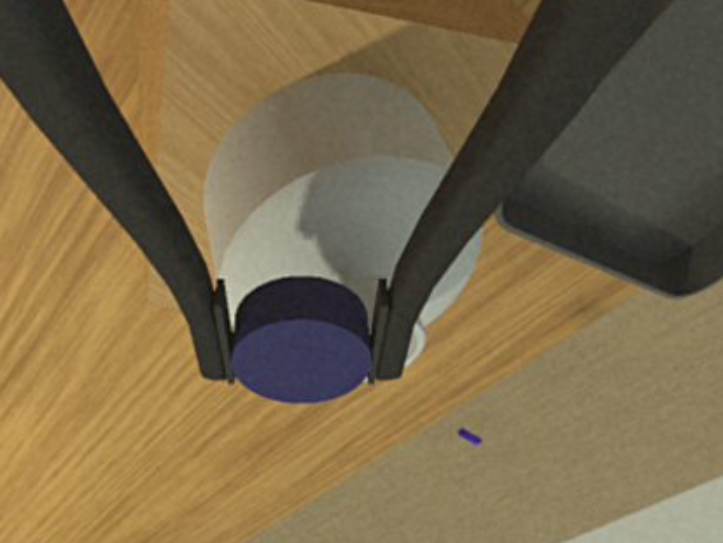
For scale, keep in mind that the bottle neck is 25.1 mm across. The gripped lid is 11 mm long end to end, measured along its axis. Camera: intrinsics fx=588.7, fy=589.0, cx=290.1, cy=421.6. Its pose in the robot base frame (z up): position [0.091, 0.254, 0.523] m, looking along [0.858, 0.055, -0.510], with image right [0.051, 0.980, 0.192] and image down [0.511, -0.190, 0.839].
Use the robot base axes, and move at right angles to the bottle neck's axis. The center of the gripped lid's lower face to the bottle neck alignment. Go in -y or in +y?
+y
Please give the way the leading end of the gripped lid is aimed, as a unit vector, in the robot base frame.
[0.00, 0.20, -0.98]
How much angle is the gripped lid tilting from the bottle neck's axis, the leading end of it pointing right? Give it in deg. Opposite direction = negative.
11
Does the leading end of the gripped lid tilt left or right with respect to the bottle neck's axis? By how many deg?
right, 11 degrees
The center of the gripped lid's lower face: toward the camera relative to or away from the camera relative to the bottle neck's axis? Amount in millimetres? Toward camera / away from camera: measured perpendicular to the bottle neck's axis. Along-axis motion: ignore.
toward, 23.1 mm
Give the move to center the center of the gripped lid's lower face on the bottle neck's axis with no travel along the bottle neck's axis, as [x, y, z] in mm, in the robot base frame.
[19.6, 18.8, 0.0]
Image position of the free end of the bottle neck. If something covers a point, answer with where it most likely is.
(376, 352)
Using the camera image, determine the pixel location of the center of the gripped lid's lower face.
(301, 322)
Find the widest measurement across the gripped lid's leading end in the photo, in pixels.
134 px
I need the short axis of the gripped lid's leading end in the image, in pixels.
88 px
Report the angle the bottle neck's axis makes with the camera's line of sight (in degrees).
55 degrees
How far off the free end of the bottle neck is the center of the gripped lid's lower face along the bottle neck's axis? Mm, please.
2.9 mm
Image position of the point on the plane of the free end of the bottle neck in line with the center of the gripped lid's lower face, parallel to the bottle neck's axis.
(298, 312)
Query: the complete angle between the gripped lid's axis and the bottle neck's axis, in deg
12 degrees
